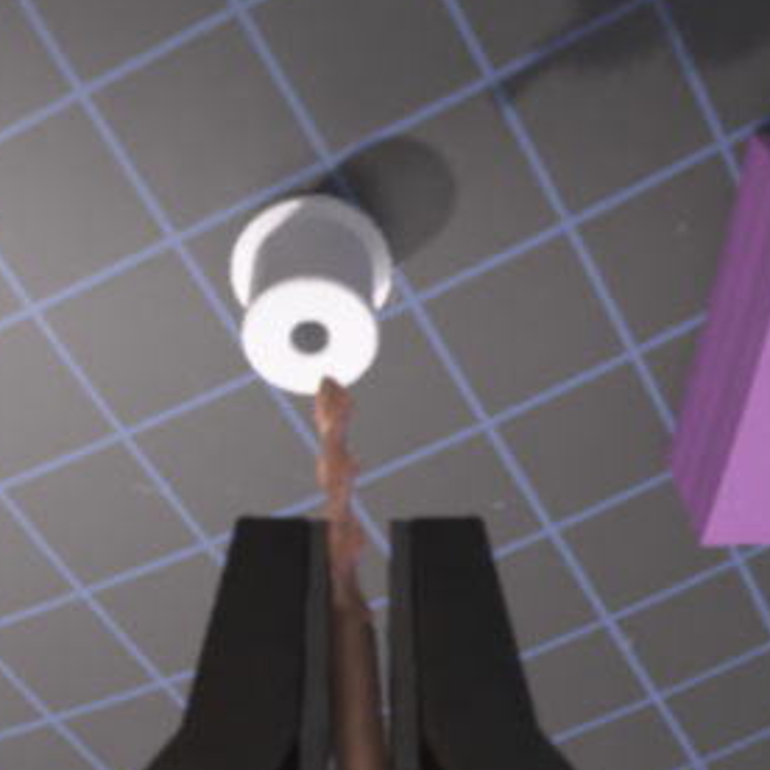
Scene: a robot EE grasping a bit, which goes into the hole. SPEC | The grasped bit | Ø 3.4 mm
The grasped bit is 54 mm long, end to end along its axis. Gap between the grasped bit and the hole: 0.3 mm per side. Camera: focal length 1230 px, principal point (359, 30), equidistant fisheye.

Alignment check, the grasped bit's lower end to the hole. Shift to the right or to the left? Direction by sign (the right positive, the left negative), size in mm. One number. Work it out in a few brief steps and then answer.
Leading end at (334, 387), hole at (310, 338)
Gap along the axis ≈ 13.6 mm
Pushed straight in, it lands at (332, 312)
Its miss has a component of 22.3 px to the right
Scale that way ≈ 10.23 px/mm
Offset = 22.3 / 10.23 = 2.2 mm
Final answer: -2.2
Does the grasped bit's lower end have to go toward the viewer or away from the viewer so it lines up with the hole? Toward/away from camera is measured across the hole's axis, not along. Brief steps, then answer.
Leading end at (334, 387), hole at (310, 338)
Gap along the axis ≈ 13.6 mm
Pushed straight in, it lands at (332, 312)
Its miss has a component of 25.8 px toward the viewer
Scale that way ≈ 8.8 px/mm
Offset = 25.8 / 8.8 = 2.9 mm
Final answer: away
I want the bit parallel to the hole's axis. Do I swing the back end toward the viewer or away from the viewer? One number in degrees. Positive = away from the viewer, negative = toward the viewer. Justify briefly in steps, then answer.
If it were straight, the bit would be seen about 33° from end-on
It's seen about 36° from end-on
Its back end leans 36 - 33 = 3° away from the viewer, so its leading end points toward the viewer
Final answer: -3
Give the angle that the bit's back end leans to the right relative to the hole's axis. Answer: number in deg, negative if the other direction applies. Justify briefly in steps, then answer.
Leading end at (334, 387)
30 mm back along its center line: (351, 637)
If it were straight, that would be at (338, 622)
The difference has a component of 13.5 px to the right
At about 14.9 px/mm, that's 13.5 / 14.9 = 0.9 mm
Its back end leans asin(0.9 / 30) = 2° that way, so its leading end points to the left
Final answer: 2
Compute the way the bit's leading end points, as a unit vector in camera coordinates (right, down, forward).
[-0.06, -0.32, 0.94]
